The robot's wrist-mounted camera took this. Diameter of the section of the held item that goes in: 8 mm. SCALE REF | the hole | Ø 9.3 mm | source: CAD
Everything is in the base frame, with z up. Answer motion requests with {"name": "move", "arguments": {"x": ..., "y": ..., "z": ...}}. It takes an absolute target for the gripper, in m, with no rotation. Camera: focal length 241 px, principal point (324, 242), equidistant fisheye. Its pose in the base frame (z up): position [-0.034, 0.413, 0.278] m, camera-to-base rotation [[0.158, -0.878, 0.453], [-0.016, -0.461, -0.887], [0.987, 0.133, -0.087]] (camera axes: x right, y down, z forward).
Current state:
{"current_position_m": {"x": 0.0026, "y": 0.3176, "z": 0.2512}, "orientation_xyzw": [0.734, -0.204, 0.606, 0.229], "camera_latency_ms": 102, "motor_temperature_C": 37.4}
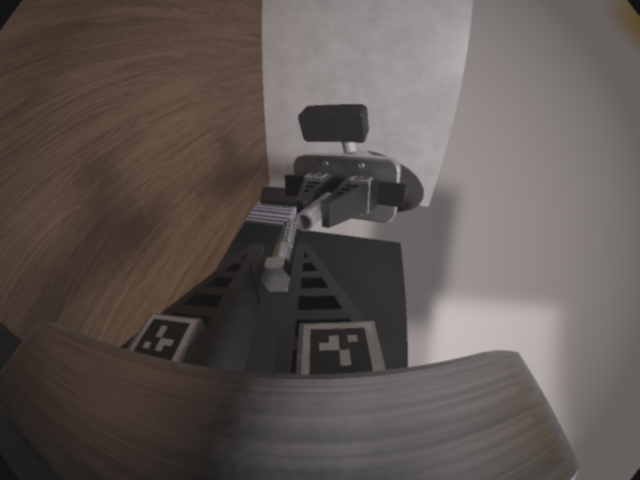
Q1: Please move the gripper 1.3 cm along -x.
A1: {"name": "move", "arguments": {"x": -0.0104, "y": 0.3176, "z": 0.2512}}
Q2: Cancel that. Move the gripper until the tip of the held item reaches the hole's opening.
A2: {"name": "move", "arguments": {"x": 0.0108, "y": 0.3102, "z": 0.2567}}
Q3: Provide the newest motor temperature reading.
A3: 37.4 C
